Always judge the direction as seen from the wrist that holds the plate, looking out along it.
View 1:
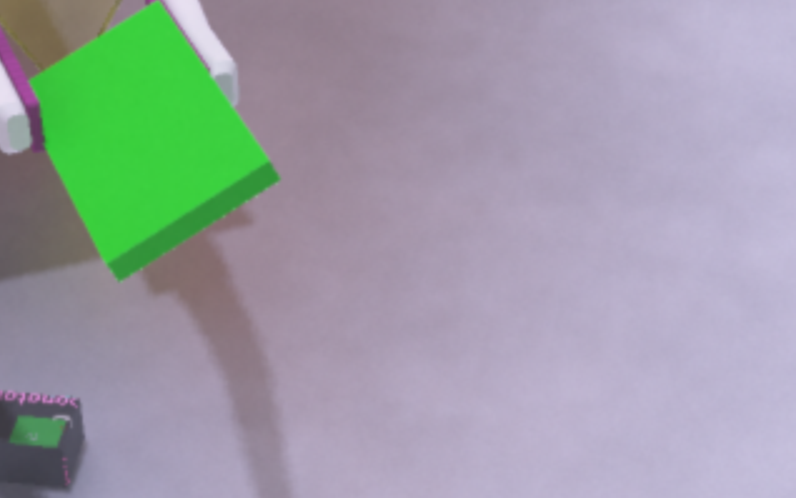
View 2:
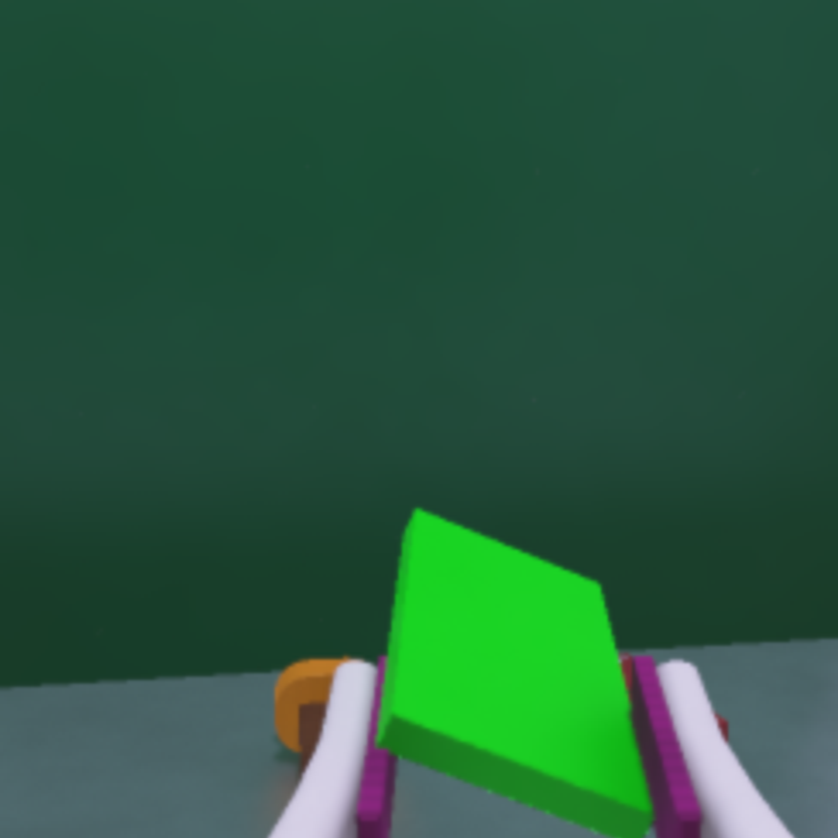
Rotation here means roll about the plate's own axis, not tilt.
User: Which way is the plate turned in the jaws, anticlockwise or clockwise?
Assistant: Clockwise
